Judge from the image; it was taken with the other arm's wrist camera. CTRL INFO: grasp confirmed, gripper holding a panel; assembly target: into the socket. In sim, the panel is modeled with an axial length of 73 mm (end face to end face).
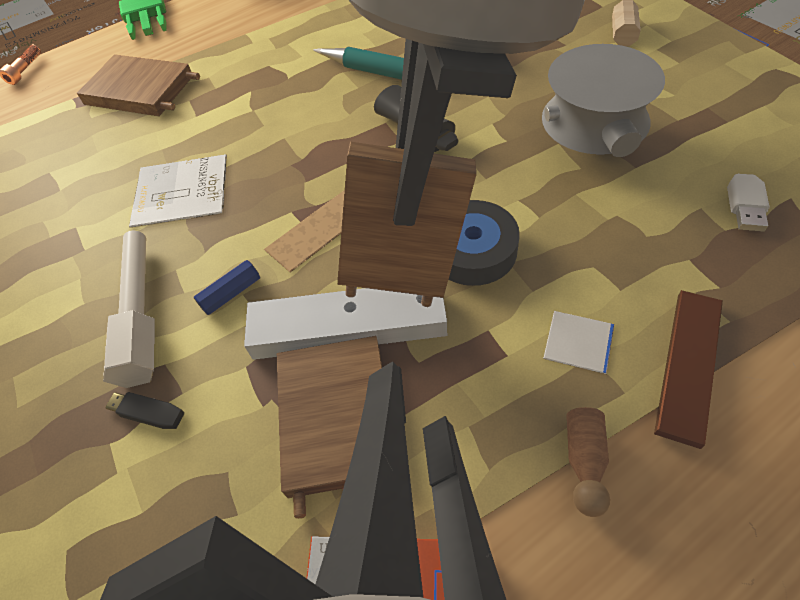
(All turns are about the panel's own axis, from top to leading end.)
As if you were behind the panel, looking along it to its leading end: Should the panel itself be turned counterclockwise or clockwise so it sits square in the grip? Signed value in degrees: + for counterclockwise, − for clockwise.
+8

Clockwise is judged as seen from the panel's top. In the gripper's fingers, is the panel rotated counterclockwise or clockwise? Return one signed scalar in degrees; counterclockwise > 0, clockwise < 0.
-8
